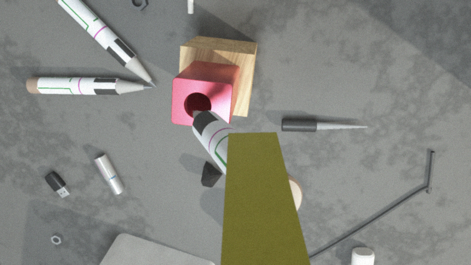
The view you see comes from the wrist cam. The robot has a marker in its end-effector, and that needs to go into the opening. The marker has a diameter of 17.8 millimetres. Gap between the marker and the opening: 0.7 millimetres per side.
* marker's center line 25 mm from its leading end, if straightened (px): [185, 124]
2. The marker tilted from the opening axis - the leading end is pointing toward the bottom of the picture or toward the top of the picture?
down
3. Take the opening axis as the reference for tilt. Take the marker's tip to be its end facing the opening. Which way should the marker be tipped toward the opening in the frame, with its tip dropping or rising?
rising
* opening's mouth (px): [197, 105]
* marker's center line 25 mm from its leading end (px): [202, 120]
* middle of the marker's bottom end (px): [194, 111]
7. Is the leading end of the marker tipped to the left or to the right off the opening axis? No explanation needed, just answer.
left
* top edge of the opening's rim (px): [197, 92]
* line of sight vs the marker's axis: 17 degrees
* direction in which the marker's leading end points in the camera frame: [-0.31, -0.27, 0.91]
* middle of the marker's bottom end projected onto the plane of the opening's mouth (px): [194, 110]
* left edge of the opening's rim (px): [183, 105]
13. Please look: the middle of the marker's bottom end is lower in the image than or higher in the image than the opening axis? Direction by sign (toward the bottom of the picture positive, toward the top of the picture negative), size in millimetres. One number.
3.6
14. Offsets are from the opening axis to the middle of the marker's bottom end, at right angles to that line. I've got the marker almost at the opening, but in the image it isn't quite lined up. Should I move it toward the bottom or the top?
top
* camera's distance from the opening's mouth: 24.1 cm
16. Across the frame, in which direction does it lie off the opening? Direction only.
left
